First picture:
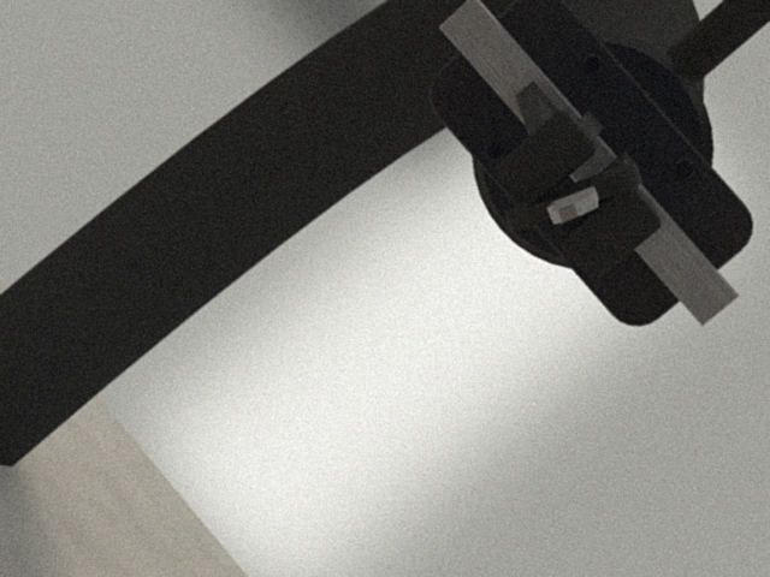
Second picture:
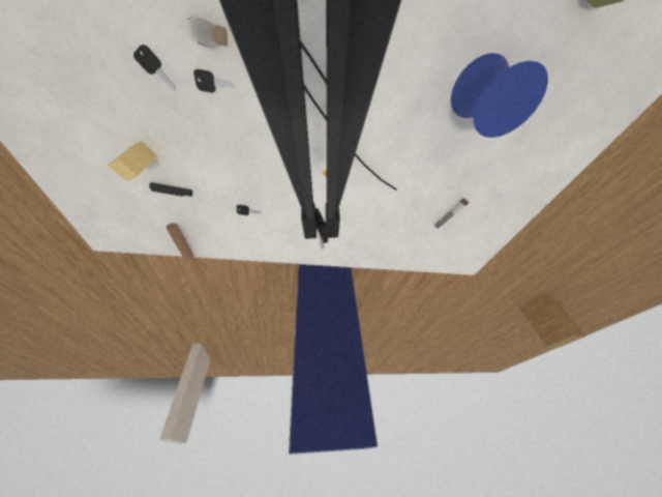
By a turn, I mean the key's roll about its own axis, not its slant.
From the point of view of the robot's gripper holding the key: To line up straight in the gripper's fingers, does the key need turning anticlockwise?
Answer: No

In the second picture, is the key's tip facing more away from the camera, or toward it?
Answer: Away
